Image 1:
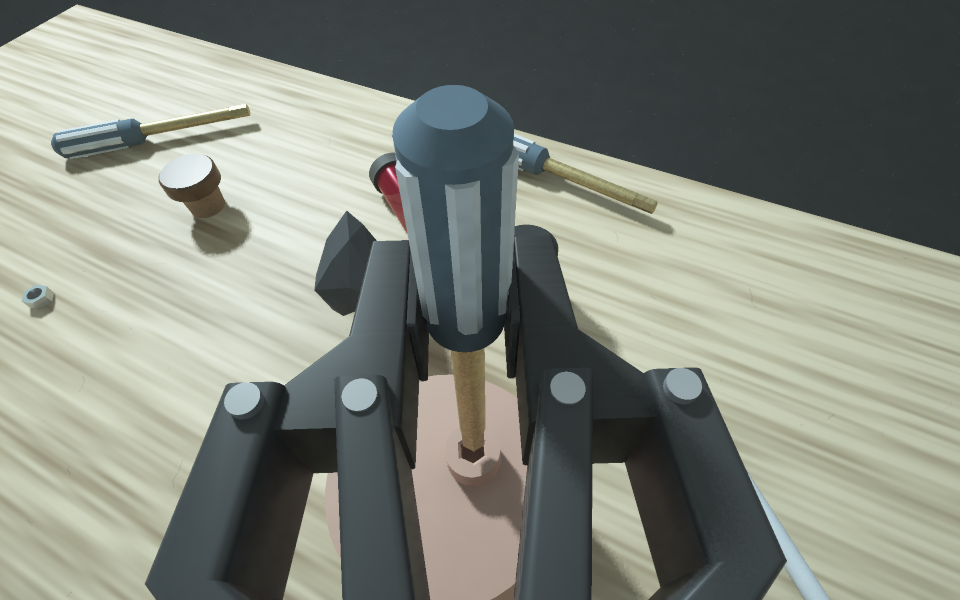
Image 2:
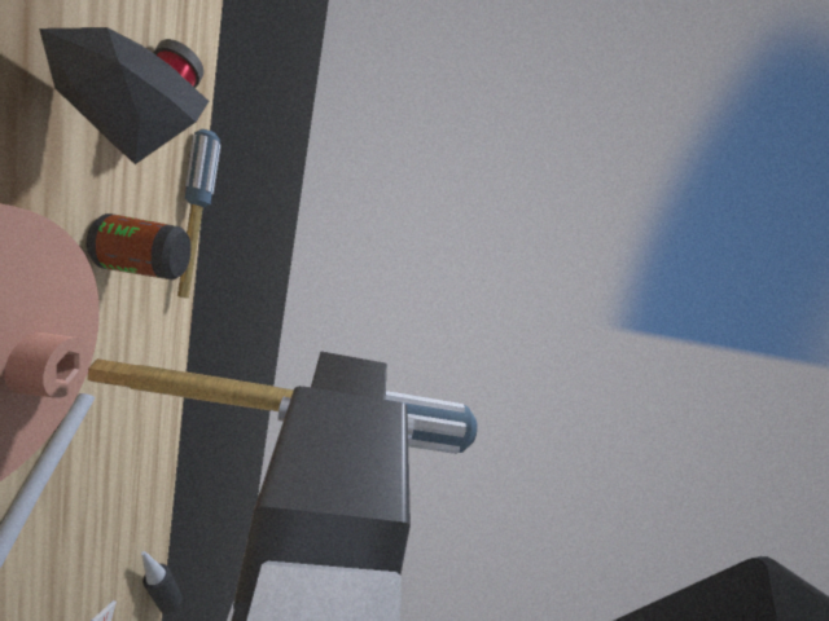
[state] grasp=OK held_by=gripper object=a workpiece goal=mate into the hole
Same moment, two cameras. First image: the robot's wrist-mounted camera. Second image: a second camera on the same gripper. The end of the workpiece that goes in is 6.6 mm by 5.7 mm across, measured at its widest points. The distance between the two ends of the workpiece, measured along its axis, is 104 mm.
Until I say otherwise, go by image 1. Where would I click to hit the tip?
(473, 440)
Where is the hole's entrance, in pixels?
(472, 449)
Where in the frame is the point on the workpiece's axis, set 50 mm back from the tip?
(467, 349)
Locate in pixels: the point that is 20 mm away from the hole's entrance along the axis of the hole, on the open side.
(467, 420)
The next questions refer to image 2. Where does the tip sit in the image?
(94, 370)
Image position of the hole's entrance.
(68, 367)
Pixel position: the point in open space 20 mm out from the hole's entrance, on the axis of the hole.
(153, 378)
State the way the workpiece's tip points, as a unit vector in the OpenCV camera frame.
[-0.96, -0.20, -0.17]
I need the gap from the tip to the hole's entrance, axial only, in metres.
0.005 m
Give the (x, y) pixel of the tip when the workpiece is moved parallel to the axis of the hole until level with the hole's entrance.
(70, 367)
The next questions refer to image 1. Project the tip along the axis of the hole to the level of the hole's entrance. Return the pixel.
(474, 447)
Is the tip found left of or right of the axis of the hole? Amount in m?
Right, 0.001 m
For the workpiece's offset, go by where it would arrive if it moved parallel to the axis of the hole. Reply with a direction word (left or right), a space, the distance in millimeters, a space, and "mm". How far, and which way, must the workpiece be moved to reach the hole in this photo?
left 1 mm
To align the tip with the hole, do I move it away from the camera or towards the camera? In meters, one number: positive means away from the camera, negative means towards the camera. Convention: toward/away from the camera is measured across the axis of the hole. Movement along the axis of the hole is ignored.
0.000
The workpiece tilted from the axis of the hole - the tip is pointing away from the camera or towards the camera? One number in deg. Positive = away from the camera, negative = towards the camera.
1
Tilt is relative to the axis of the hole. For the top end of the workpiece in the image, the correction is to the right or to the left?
left
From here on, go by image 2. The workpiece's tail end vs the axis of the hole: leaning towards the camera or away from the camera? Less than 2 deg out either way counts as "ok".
ok
